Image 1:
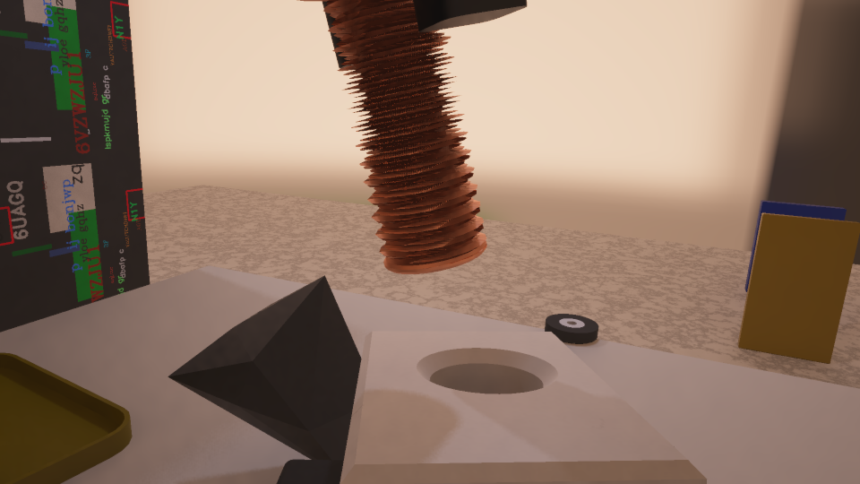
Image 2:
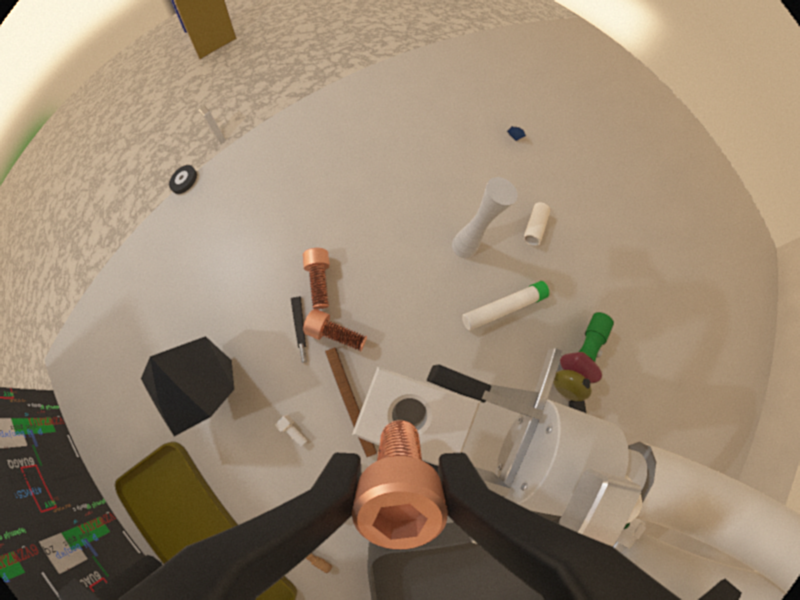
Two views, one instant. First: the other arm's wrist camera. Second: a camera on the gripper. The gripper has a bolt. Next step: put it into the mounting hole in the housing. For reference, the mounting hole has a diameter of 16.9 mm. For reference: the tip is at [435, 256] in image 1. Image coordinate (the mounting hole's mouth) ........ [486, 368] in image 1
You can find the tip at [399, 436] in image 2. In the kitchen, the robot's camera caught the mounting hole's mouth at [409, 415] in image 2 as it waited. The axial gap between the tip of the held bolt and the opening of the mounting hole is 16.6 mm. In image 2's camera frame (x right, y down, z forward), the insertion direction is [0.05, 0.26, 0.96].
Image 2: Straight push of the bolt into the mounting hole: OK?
Not yet. Tilt the bolt's back end 3 degrees left and 15 degrees toward the top of the picture, pivoting on its tip. Move the bolt 4 mm right and 7 mm toward the top of the picture. Then slide it straight in.
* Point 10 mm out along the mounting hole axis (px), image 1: [488, 302]
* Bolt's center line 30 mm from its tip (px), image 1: [392, 45]
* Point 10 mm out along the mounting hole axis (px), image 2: [409, 418]
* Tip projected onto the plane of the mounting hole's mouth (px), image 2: [401, 430]
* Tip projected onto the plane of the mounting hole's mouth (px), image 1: [433, 366]
